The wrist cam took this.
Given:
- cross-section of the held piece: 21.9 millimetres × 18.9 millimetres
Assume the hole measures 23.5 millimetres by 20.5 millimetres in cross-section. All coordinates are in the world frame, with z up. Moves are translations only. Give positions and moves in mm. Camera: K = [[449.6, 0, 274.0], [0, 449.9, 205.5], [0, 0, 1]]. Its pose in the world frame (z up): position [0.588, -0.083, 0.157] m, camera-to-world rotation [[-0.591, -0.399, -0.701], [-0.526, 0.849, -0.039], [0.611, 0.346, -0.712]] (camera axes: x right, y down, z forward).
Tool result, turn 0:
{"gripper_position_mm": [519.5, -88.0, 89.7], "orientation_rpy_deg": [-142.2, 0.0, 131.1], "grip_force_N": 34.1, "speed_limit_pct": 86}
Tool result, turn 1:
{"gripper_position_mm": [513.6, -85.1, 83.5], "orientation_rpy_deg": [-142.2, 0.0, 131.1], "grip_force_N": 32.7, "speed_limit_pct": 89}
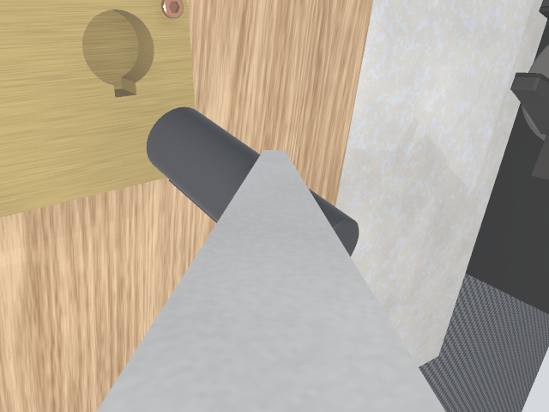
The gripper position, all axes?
[513.6, -85.1, 83.5]
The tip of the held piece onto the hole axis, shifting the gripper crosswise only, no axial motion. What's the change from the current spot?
[16.8, -13.5, 0.0]
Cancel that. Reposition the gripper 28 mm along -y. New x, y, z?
[513.6, -113.1, 83.5]
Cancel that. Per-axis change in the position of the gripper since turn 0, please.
[-5.9, 2.9, -6.2]
